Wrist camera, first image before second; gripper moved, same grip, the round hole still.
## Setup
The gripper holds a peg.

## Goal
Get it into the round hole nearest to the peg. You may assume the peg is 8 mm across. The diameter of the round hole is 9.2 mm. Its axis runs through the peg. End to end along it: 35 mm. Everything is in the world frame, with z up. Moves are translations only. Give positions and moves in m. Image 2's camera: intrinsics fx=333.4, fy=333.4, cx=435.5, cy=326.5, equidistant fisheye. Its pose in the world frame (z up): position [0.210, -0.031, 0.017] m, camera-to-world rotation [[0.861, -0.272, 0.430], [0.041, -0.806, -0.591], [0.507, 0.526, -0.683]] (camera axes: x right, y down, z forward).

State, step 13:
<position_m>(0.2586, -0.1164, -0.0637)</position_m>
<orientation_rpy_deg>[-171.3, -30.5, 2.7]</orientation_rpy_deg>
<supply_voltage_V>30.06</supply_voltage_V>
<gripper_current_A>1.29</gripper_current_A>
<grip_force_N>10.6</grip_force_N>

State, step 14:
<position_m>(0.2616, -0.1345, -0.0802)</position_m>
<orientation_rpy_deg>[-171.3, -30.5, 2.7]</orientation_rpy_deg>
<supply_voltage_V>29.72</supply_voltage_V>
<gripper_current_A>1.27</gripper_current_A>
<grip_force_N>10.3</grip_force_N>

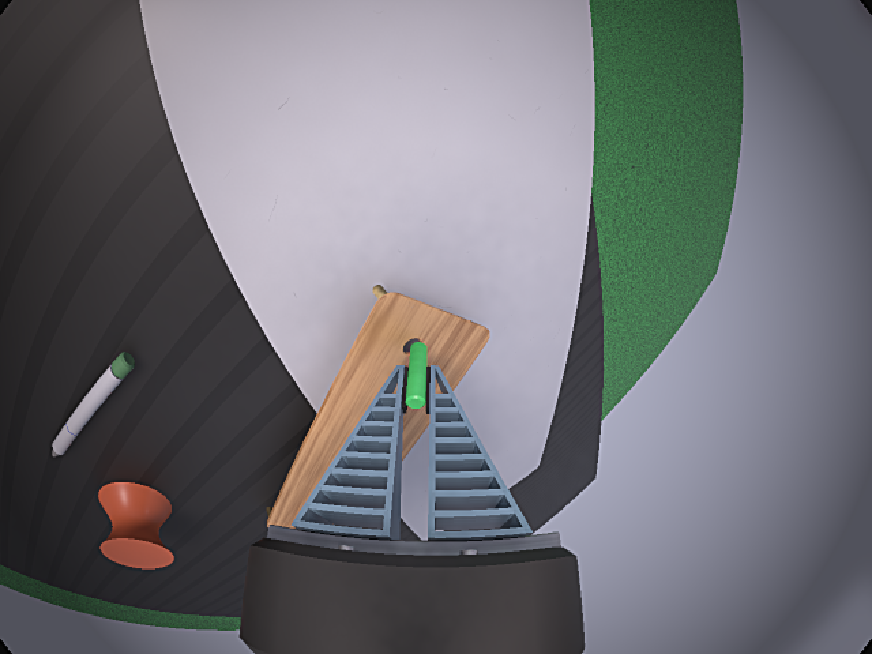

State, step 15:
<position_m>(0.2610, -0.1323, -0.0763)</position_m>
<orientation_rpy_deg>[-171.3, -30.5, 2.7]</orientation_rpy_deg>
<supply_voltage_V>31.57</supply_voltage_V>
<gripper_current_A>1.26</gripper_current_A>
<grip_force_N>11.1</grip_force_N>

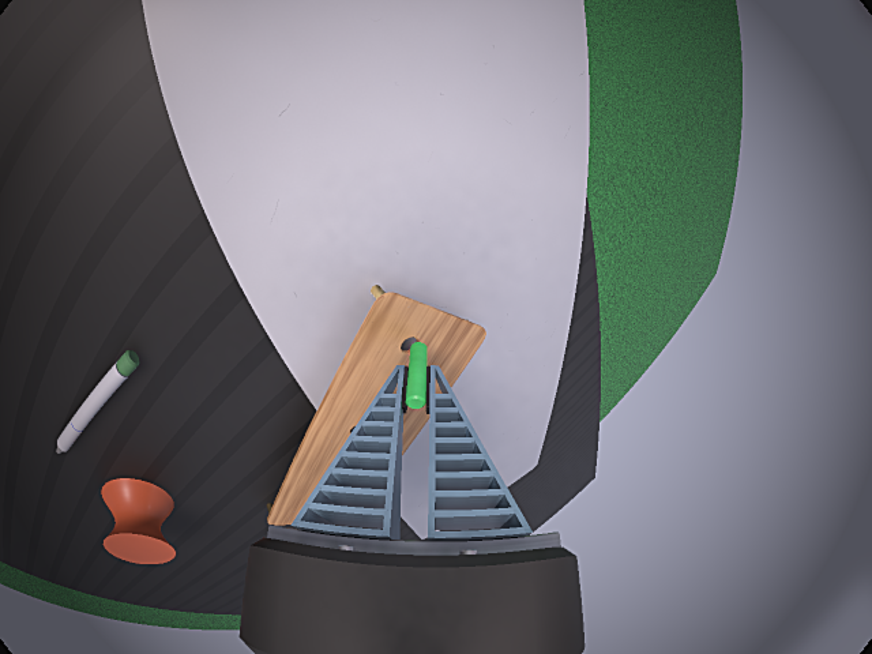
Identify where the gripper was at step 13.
(0.2586, -0.1164, -0.0637)

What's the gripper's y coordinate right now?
-0.1323 m
